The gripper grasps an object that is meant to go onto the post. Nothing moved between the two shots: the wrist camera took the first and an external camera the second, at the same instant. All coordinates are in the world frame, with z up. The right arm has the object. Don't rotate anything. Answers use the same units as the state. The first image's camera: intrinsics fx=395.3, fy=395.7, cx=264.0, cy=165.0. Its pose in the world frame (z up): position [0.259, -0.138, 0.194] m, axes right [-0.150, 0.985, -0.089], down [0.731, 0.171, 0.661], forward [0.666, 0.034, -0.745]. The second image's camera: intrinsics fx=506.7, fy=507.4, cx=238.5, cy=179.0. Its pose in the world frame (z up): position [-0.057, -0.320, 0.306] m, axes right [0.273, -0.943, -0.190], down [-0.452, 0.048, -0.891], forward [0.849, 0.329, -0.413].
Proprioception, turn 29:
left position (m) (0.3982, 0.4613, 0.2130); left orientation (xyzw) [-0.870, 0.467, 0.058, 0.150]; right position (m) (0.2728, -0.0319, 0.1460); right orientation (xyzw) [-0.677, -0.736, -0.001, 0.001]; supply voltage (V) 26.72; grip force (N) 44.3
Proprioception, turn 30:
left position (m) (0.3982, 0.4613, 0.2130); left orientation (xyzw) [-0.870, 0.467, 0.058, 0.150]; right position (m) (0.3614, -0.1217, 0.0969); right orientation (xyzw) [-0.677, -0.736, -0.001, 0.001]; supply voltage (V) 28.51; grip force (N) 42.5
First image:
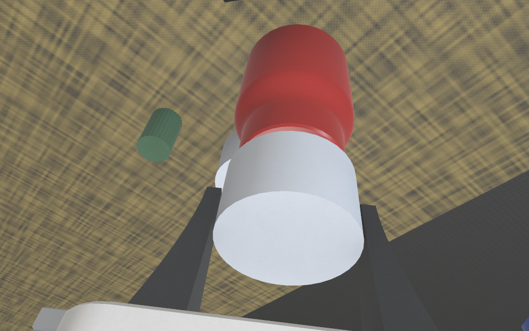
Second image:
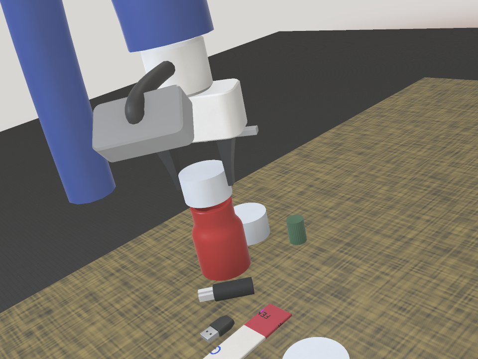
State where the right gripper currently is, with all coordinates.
(0.3614, -0.1217, 0.0969)

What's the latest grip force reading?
42.5 N
